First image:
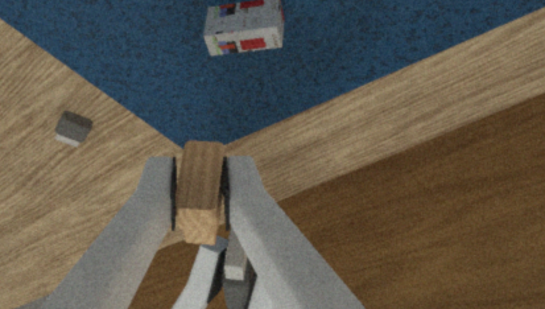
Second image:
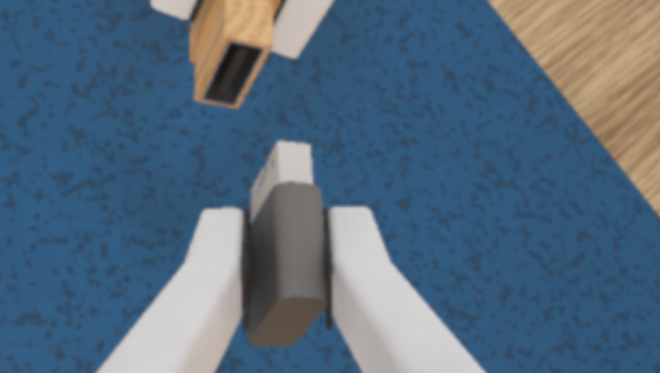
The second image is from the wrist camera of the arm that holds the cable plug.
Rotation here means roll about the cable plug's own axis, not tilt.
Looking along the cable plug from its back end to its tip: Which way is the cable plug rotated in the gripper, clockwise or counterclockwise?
clockwise
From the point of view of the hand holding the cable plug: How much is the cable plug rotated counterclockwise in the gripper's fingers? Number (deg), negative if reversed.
-17
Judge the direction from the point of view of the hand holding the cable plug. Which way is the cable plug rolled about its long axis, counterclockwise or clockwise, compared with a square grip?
clockwise
